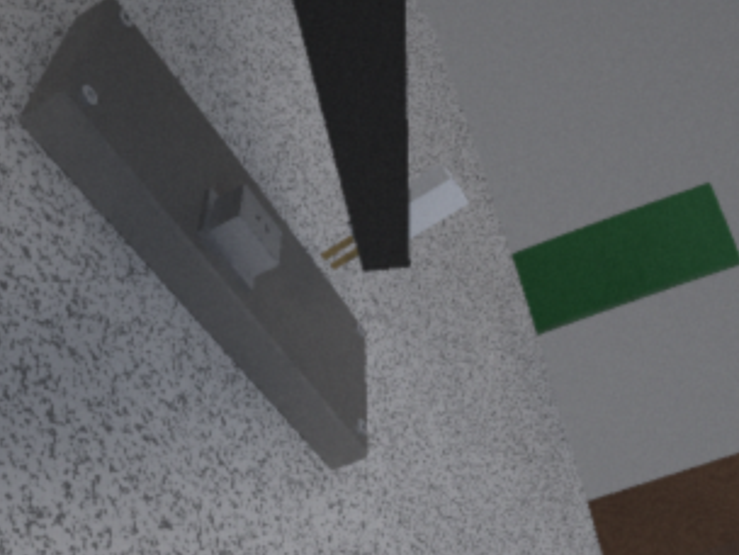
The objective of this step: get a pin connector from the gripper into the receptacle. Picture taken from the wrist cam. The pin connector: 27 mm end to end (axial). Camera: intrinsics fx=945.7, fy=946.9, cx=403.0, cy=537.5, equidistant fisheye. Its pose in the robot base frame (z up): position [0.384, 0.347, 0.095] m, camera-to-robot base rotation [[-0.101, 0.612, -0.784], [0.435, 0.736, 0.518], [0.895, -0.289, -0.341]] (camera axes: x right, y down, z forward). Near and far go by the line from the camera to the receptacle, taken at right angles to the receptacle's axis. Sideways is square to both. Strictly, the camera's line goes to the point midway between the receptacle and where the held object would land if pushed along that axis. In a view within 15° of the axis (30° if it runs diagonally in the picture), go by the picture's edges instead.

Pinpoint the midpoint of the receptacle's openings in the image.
[262, 223]
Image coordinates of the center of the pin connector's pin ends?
[327, 262]
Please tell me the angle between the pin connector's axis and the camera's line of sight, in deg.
78
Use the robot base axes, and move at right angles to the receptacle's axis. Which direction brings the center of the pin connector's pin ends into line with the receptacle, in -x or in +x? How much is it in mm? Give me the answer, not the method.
30 mm -x
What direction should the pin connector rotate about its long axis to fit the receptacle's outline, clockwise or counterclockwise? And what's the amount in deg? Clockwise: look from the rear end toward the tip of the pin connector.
Can't tell exactly from this view: probably between 47° clockwise and 1° clockwise. I'd look again from closer, or from another side.
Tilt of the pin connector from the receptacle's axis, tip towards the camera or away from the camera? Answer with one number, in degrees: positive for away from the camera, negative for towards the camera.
-6
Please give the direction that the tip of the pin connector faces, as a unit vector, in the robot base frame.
[0.14, 0.12, -0.98]
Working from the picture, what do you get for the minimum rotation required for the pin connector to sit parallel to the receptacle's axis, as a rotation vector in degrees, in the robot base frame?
[-7, 8, 0]
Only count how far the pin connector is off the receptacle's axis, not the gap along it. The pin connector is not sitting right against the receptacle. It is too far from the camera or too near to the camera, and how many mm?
Too near to the camera, by 28 mm.
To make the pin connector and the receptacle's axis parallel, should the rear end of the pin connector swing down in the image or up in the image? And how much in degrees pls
8° down
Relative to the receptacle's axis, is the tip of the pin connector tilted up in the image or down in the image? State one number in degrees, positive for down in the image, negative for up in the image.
8
